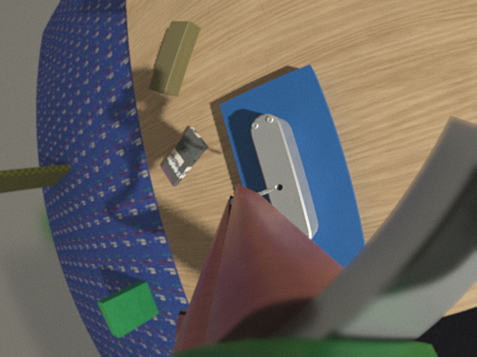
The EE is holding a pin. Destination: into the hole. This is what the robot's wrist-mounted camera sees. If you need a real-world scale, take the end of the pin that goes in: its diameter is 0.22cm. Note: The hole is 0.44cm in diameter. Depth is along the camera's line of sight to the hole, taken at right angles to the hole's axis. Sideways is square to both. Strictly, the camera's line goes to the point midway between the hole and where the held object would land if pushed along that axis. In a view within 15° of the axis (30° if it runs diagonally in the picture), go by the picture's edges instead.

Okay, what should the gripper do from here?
It's lined up and straight, so guide it straight in.
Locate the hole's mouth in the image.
(279, 187)
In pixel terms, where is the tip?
(273, 188)
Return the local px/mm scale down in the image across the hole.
1.6
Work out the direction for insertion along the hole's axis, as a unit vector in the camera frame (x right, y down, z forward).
[0.49, -0.10, 0.87]
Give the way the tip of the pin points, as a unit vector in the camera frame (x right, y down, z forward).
[0.49, -0.10, 0.87]
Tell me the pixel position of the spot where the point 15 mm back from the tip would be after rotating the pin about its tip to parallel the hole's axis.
(263, 192)
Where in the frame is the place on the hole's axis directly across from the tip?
(274, 189)
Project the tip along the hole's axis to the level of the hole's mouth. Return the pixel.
(278, 186)
